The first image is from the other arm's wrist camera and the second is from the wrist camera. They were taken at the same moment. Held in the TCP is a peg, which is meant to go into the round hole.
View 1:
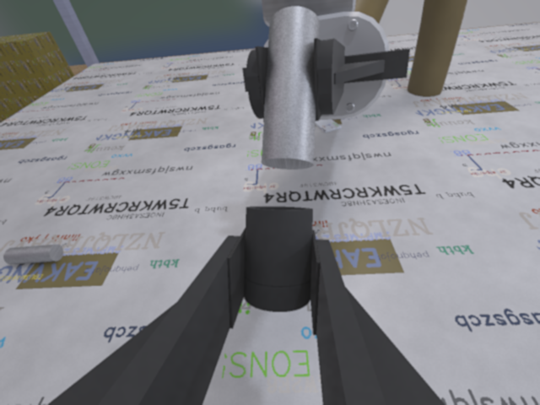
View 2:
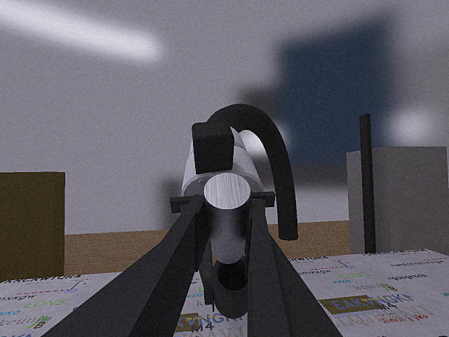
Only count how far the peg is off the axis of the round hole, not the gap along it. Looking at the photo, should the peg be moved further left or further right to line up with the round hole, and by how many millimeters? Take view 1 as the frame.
Further left, 2 mm
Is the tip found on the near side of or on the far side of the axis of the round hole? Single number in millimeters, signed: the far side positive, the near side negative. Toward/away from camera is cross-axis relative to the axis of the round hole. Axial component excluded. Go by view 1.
-6
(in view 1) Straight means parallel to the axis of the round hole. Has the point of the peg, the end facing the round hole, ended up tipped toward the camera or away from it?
Toward the camera
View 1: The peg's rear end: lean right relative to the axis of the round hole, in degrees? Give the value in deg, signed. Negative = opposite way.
1
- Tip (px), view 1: (287, 164)
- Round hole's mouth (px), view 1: (279, 207)
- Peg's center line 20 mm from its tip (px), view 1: (290, 99)
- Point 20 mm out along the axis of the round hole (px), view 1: (281, 146)
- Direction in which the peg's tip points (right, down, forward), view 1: [-0.06, 1.00, -0.07]
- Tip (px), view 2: (228, 247)
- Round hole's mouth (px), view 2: (233, 273)
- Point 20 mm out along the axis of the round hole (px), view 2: (234, 251)
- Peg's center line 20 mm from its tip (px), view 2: (227, 225)
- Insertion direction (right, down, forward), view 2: [0.01, 0.77, 0.64]
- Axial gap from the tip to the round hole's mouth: 14 mm
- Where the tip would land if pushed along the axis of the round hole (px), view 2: (227, 261)
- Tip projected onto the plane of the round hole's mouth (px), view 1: (285, 209)
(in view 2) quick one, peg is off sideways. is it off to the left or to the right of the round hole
to the left
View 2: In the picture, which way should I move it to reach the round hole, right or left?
right
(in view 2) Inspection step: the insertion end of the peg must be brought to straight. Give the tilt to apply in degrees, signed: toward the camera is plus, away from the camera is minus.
6°
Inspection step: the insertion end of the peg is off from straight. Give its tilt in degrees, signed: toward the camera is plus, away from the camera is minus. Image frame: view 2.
-6°
